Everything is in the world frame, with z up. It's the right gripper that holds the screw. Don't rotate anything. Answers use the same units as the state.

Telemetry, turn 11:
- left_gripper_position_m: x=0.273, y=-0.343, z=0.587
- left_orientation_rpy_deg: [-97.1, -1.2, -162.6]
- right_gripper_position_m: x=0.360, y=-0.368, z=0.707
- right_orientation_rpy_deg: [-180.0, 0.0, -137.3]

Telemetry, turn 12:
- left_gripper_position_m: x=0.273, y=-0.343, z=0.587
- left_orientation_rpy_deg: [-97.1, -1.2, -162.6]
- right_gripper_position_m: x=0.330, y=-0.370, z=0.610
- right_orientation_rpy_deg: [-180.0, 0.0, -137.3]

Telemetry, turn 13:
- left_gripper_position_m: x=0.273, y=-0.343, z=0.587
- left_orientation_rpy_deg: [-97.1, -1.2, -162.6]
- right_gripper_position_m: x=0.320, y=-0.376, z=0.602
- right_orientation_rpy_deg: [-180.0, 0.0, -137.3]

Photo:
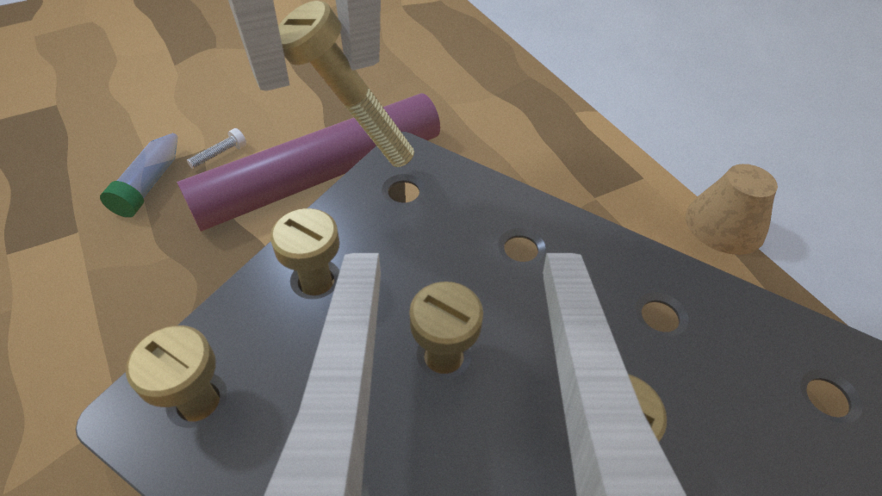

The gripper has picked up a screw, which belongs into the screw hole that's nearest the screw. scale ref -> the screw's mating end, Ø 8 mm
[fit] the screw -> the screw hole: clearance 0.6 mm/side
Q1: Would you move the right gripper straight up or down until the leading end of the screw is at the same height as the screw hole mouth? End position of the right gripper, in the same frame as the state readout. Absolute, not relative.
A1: x=0.320, y=-0.376, z=0.595

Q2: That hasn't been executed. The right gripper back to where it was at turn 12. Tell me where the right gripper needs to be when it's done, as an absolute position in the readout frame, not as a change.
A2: x=0.330, y=-0.370, z=0.610

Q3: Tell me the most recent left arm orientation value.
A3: [-97.1, -1.2, -162.6]
